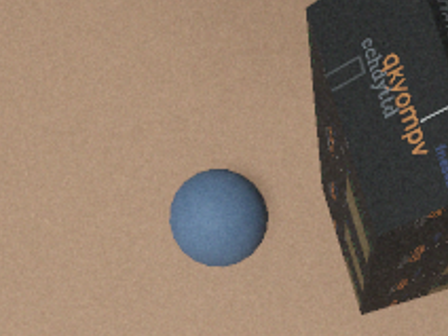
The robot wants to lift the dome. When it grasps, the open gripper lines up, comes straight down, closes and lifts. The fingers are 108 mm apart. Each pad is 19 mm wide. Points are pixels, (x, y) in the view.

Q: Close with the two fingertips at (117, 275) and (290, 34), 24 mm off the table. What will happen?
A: The fingers miss it, and close on air.
